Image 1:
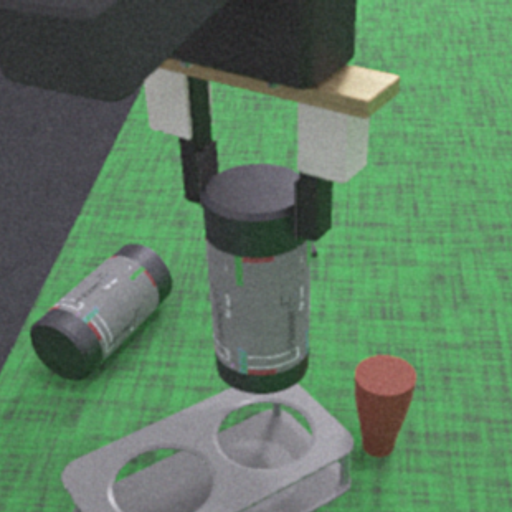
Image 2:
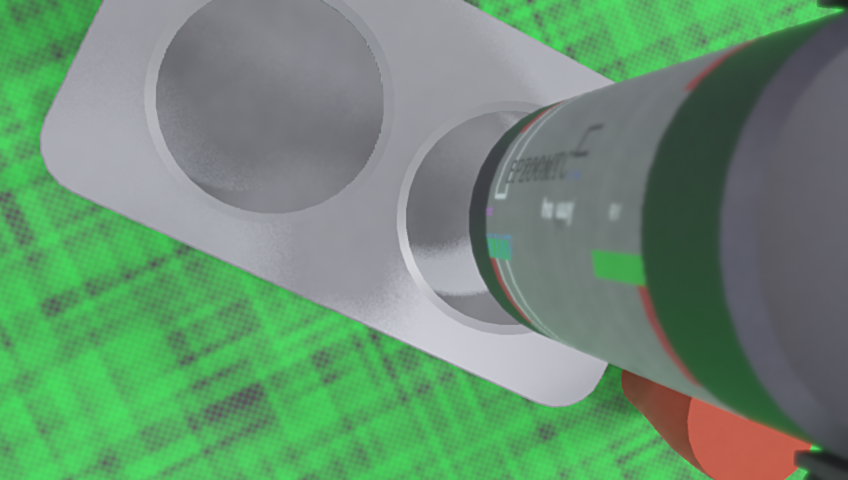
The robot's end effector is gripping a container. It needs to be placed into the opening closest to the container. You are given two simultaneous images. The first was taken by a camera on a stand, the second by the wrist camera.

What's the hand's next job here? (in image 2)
It's lined up and straight, so push it straight in.
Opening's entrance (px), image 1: (264, 432)
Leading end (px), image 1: (262, 366)
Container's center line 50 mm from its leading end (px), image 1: (259, 271)
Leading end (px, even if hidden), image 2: (583, 221)
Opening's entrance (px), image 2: (512, 218)
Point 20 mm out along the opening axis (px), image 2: (542, 219)
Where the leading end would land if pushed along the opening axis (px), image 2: (513, 218)
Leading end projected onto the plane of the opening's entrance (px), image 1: (264, 432)
